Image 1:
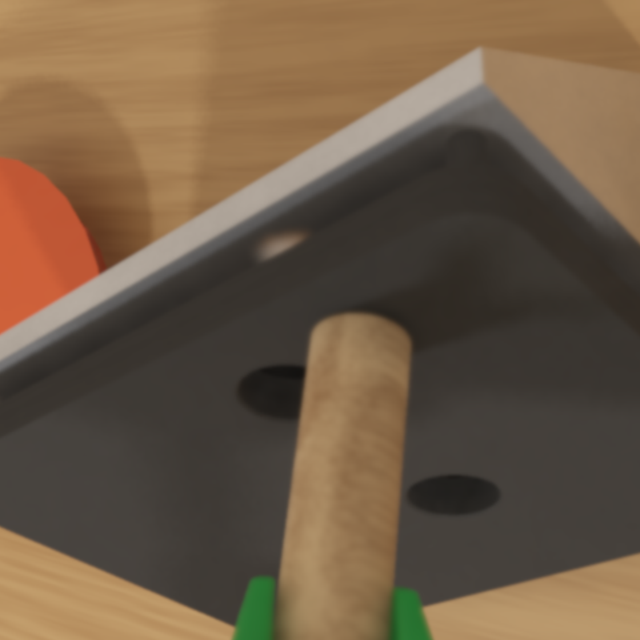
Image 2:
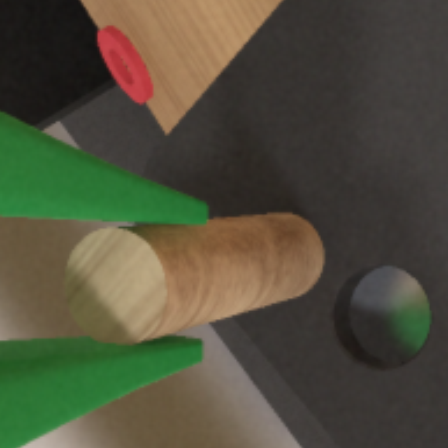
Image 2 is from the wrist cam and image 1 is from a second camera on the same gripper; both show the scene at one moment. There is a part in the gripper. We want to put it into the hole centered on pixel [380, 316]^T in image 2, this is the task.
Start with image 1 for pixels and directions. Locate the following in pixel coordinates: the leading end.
(360, 342)
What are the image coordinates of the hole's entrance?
(290, 395)
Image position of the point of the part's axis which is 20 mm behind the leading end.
(346, 480)
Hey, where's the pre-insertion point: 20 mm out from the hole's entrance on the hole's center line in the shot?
(283, 524)
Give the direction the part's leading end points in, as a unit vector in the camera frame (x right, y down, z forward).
[0.14, -0.83, 0.54]
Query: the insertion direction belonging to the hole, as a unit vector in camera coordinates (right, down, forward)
[0.07, -0.83, 0.56]
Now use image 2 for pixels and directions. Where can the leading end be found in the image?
(284, 255)
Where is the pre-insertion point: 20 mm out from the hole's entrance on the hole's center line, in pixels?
(330, 325)
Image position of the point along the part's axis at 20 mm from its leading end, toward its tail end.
(226, 266)
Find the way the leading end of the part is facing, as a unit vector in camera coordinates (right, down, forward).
[0.38, -0.14, 0.91]
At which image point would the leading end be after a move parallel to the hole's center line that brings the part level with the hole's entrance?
(285, 255)
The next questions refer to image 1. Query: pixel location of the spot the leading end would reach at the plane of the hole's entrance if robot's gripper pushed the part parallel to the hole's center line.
(360, 338)
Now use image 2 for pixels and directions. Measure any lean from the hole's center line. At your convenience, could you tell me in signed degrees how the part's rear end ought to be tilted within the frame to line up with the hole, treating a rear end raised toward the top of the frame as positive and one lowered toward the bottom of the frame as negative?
+4°
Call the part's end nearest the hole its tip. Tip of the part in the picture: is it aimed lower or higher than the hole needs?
higher
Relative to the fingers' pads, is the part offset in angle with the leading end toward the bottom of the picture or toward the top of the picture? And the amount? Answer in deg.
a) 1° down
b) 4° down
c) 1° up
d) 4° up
d
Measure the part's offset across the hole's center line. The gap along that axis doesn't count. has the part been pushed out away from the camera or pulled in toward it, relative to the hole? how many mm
pushed out away from the camera, 14.3 mm
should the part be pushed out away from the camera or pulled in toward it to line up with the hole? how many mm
pulled in toward the camera, 14.3 mm
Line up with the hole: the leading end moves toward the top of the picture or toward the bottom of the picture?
down
